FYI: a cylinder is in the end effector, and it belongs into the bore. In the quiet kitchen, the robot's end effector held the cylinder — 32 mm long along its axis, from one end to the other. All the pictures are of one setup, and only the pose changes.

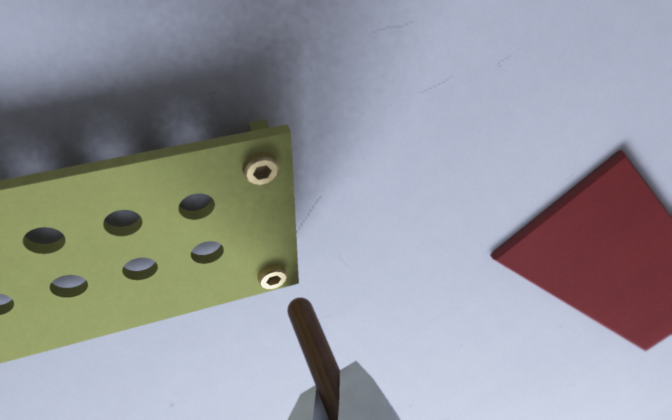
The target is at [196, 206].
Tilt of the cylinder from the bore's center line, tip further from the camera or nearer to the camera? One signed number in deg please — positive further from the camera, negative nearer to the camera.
-2.5
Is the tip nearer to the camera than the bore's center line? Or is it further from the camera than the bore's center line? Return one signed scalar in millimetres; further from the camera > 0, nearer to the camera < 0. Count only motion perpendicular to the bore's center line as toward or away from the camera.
32.1
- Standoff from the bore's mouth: 2.0 mm

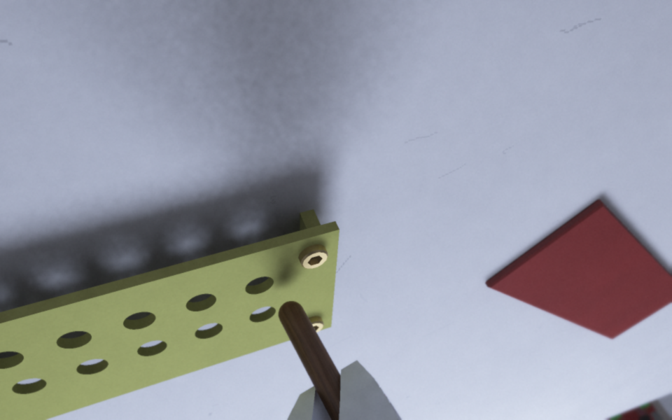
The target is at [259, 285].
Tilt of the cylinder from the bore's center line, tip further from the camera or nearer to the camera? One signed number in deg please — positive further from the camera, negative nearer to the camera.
0.3
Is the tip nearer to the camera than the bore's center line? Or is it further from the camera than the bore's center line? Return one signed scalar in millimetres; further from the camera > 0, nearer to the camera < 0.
5.5
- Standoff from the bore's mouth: 3.0 mm

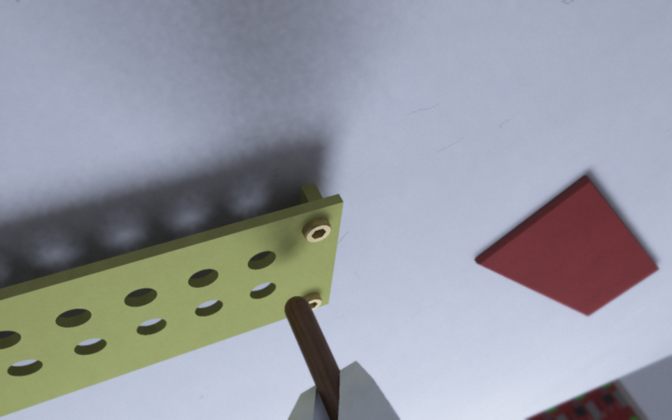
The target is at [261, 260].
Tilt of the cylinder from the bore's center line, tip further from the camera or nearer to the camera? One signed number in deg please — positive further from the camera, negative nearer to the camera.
-1.0
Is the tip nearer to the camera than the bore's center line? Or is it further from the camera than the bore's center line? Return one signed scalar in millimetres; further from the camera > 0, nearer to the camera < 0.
8.4
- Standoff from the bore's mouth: 6.1 mm

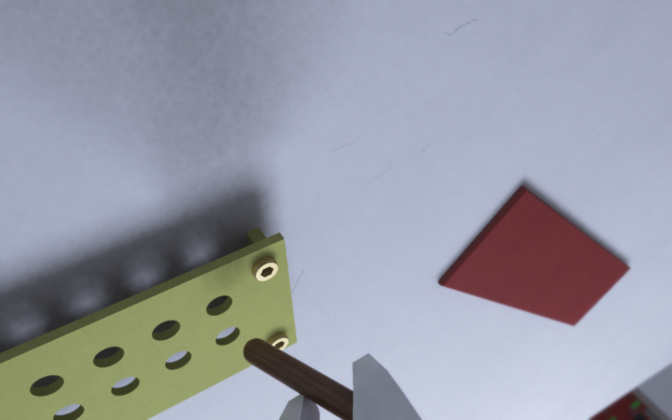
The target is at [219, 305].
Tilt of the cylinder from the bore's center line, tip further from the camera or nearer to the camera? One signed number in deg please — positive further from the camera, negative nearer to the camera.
7.2
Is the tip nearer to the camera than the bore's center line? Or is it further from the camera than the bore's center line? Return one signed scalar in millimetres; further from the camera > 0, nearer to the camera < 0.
3.3
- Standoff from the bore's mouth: 10.1 mm

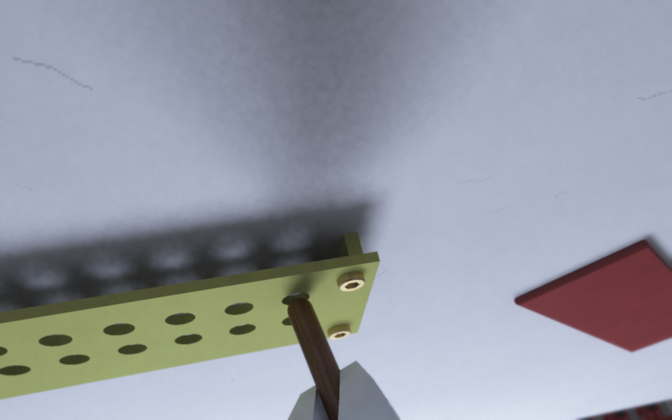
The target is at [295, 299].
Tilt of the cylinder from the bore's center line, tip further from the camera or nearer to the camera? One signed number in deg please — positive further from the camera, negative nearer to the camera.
8.9
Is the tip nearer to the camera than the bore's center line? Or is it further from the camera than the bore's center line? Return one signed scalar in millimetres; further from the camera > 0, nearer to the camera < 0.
0.0
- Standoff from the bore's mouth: 0.3 mm
